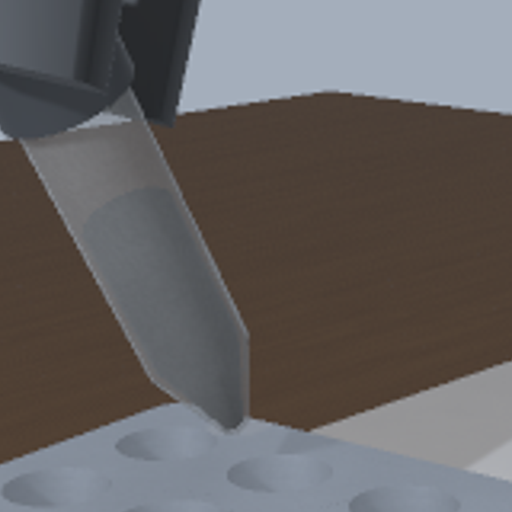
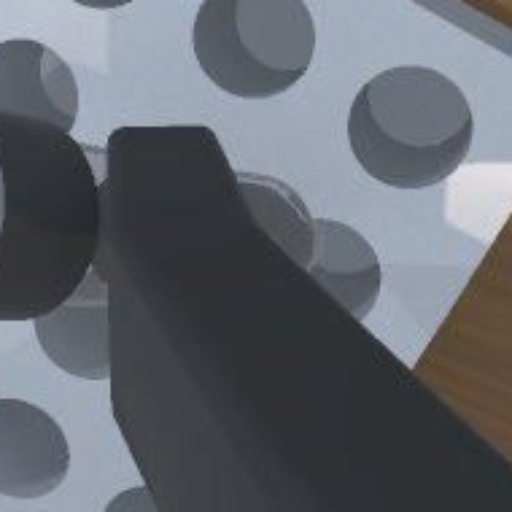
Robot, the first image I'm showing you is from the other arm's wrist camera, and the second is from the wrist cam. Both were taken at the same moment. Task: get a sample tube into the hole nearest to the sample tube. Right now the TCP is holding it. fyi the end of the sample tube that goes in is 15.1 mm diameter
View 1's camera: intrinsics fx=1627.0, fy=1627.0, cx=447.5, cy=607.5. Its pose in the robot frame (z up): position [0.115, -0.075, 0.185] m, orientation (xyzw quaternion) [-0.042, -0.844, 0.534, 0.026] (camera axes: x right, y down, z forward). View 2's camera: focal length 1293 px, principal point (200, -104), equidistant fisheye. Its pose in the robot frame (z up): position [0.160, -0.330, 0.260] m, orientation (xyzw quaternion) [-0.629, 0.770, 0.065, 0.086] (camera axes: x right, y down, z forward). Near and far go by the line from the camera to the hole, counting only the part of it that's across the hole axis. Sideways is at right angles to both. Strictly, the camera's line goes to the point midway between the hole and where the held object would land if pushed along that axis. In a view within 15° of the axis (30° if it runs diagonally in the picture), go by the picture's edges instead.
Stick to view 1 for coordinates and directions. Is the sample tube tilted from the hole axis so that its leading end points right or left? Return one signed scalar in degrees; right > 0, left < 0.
19.3
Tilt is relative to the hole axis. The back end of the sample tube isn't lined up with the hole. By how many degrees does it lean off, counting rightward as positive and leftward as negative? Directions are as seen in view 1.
-19.3°
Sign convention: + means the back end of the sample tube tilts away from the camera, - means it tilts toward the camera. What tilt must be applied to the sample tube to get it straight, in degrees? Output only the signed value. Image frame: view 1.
+18.0
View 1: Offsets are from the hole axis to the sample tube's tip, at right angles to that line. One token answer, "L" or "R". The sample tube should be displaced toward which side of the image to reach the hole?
R
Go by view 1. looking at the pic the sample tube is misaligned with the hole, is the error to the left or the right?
to the left
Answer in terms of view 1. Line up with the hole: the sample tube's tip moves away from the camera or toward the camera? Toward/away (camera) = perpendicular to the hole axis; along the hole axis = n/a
toward
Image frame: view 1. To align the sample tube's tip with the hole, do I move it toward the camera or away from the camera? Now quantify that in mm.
1.1 mm toward
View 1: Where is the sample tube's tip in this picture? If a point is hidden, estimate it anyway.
(235, 426)
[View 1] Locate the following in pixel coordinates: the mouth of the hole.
(279, 472)
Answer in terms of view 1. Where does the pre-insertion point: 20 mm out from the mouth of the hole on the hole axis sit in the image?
(273, 340)
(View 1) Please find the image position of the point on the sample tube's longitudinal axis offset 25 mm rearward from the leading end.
(164, 288)
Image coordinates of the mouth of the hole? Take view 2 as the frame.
(320, 277)
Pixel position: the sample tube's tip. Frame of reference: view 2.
(311, 244)
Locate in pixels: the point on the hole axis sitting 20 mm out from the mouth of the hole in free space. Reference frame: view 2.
(297, 325)
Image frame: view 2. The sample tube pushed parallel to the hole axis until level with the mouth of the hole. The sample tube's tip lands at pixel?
(318, 230)
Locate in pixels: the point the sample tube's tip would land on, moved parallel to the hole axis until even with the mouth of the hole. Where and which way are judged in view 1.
(238, 472)
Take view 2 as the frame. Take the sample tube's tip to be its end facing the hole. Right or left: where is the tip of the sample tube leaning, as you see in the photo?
right
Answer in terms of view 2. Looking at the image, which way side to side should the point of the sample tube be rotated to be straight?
Left
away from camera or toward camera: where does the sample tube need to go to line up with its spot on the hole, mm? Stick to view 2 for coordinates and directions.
away from camera, 5.6 mm
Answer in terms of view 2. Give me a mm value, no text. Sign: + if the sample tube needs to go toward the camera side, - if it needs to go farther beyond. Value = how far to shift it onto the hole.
-5.6
